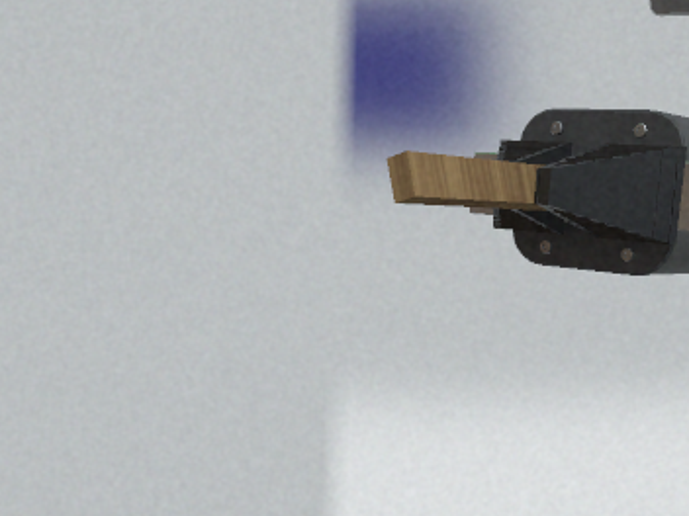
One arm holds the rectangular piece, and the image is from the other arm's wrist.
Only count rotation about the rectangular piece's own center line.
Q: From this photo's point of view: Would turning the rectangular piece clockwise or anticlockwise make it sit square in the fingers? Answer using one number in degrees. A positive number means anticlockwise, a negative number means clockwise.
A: -17.8

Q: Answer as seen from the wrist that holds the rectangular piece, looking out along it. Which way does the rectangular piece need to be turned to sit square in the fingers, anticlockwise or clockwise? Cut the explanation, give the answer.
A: Anticlockwise

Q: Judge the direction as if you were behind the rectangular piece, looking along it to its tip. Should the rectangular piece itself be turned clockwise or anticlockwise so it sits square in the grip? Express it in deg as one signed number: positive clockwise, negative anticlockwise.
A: -17.8

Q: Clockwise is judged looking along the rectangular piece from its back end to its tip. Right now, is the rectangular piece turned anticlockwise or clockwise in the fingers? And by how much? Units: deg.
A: Clockwise, 17.8 degrees
